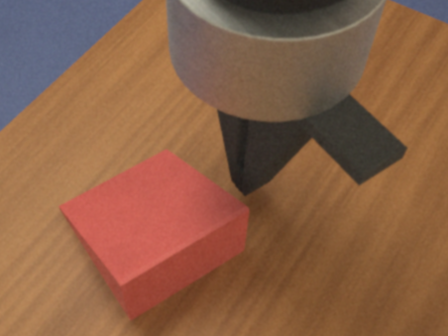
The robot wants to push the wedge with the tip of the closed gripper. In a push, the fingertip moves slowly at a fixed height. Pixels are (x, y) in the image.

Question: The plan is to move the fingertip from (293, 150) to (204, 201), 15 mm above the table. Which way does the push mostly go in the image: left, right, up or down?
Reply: left

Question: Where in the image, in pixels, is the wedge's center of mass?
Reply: (159, 231)

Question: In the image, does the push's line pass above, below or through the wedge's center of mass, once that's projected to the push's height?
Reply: Through it

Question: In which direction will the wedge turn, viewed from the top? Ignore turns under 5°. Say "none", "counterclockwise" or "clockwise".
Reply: none
